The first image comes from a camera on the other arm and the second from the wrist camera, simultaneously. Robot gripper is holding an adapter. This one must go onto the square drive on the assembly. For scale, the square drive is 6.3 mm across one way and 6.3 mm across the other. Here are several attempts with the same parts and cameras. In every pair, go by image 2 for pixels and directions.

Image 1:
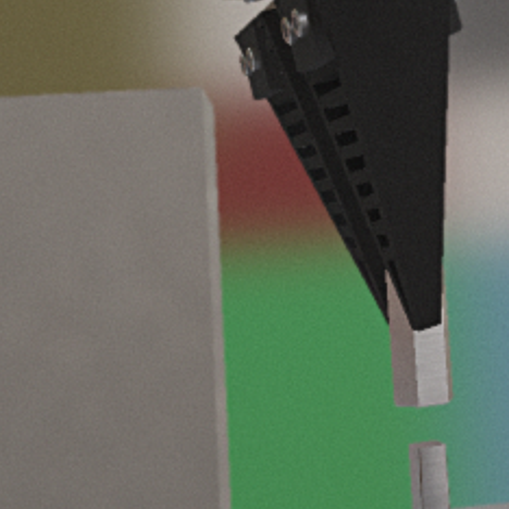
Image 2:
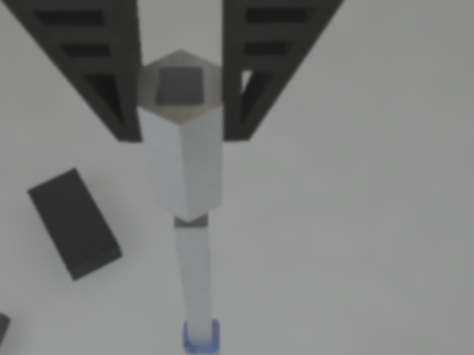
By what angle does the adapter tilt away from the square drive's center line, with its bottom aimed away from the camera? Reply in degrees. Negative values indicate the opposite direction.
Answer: 0

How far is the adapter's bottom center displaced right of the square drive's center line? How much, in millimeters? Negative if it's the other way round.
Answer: 0.0

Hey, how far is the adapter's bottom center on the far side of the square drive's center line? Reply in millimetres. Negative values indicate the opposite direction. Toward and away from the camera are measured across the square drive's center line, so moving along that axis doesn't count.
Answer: 0.0

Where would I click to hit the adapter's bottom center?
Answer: [188, 189]

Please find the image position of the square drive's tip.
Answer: [190, 212]

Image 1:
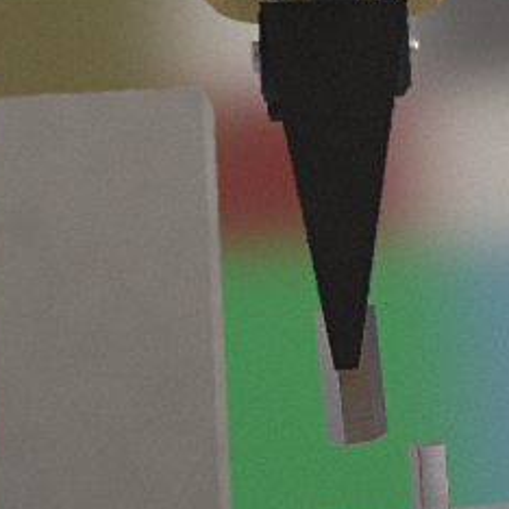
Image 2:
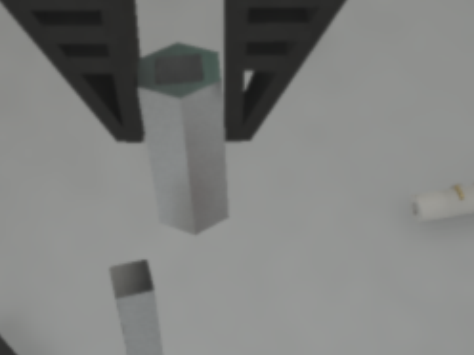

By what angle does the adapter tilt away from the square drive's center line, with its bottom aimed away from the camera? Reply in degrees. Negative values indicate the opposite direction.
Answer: -3

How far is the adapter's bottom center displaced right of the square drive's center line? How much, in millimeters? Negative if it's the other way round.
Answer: 11.4

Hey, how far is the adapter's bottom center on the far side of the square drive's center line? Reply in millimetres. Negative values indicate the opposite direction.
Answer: 12.8

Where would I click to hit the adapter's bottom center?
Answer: [193, 207]

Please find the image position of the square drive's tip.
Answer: [131, 278]

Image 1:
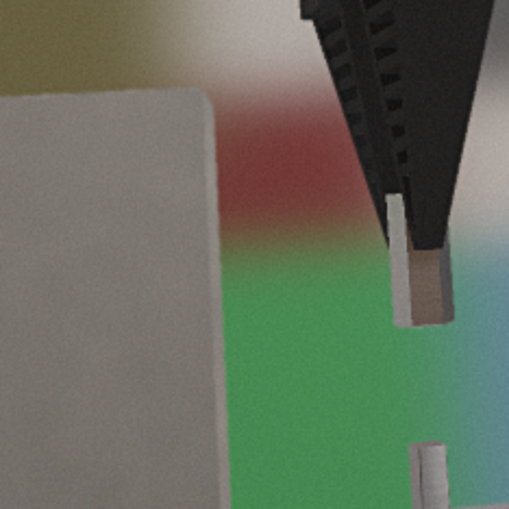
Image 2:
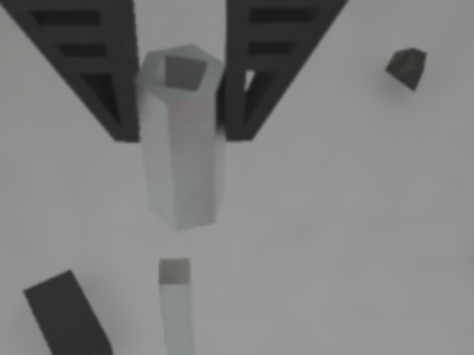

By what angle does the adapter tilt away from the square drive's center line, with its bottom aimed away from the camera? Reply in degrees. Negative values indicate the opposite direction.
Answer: 0

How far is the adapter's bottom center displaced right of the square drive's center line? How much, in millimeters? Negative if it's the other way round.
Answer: 3.3

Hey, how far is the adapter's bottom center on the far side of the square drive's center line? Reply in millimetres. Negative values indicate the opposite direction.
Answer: -2.9

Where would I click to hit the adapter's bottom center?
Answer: [187, 203]

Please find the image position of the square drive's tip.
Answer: [174, 271]

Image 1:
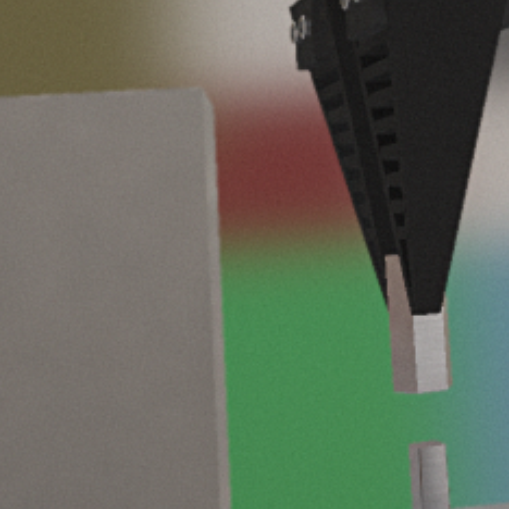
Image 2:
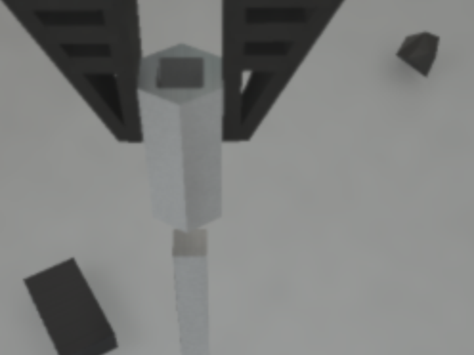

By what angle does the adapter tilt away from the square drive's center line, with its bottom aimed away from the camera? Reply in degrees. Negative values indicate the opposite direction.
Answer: 0

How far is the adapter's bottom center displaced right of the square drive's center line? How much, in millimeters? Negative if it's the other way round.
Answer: 0.0

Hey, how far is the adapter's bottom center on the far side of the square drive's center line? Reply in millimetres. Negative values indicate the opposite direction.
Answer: 0.0

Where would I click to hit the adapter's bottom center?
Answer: [187, 203]

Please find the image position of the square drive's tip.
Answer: [189, 242]
